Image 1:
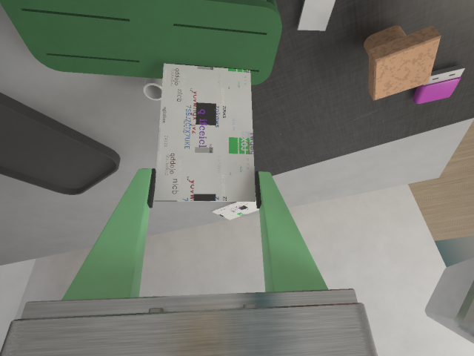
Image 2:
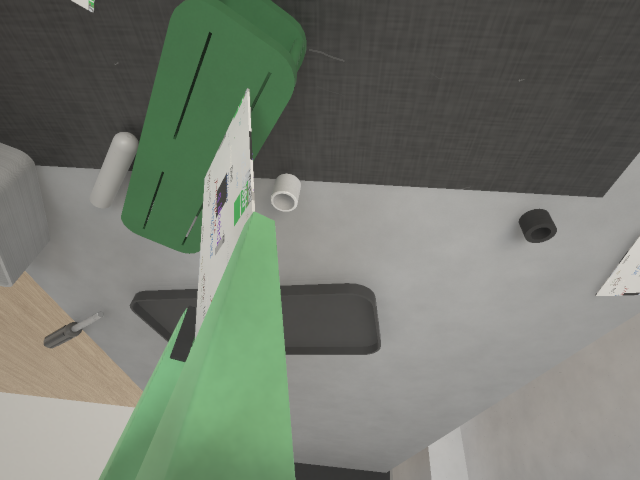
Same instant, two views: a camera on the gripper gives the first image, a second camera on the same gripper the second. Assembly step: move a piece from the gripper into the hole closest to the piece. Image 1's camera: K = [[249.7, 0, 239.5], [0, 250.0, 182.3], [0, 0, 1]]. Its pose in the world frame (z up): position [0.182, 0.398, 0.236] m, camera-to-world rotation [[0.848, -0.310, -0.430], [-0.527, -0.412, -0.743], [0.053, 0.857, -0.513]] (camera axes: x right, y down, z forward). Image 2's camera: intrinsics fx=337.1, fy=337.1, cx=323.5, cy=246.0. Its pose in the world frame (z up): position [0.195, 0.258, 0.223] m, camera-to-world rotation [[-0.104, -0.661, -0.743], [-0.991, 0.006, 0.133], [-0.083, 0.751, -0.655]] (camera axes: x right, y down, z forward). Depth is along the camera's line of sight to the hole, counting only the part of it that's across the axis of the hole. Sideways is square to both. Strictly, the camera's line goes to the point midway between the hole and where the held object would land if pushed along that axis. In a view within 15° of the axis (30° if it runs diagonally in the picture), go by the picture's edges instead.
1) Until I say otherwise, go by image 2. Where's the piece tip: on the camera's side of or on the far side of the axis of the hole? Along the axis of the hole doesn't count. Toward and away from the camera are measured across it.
far side

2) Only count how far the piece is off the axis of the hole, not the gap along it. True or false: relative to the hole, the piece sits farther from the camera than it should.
True

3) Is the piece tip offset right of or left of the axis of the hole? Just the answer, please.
left
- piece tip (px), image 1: (208, 67)
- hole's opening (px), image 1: (218, 67)
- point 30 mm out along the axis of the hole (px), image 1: (219, 98)
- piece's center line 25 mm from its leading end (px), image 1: (207, 101)
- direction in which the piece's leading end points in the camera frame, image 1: [-0.02, -0.96, 0.27]
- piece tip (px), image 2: (224, 138)
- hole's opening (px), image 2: (243, 124)
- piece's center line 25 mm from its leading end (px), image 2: (223, 179)
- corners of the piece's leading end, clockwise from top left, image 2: (245, 90), (248, 91), (207, 176), (205, 176)
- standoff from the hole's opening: 6.9 mm
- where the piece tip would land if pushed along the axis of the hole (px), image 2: (228, 130)
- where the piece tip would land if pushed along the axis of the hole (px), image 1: (208, 60)

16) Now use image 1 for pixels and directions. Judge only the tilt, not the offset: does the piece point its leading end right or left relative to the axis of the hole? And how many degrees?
0°
